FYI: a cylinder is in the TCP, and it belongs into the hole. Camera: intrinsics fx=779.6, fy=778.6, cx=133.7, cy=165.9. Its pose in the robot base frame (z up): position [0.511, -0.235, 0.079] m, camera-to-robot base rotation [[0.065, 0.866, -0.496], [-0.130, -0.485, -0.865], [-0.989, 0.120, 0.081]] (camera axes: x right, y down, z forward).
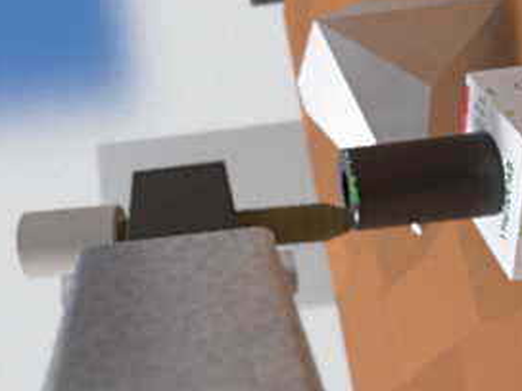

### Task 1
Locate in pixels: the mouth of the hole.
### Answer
(345, 190)

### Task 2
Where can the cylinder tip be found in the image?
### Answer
(350, 220)

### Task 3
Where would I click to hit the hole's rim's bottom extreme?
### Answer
(348, 210)

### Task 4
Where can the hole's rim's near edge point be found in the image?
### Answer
(349, 189)

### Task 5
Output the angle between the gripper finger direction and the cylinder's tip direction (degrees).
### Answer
97

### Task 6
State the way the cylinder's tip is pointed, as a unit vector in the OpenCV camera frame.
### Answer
[0.98, -0.10, -0.20]

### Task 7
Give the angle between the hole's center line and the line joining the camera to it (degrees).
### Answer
80

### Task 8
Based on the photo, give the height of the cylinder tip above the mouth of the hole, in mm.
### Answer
0.4

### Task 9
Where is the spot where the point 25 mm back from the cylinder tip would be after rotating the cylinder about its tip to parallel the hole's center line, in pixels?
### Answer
(204, 236)

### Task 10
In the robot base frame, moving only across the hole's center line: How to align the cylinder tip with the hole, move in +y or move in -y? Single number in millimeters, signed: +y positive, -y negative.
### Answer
0.2

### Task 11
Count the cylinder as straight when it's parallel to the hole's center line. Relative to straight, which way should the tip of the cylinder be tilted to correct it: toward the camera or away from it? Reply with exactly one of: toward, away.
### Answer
away

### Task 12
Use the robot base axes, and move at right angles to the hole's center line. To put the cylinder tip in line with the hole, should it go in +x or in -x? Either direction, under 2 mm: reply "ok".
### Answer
-x

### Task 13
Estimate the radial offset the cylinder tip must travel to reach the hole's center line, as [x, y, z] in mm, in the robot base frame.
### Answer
[-5.7, 0.2, 0.0]

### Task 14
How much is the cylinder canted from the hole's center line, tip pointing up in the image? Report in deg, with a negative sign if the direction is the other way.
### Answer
-2

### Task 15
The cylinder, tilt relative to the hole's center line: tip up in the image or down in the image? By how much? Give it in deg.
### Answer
2 deg down

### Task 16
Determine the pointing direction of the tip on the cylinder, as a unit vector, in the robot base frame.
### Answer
[0.08, 0.09, -0.99]
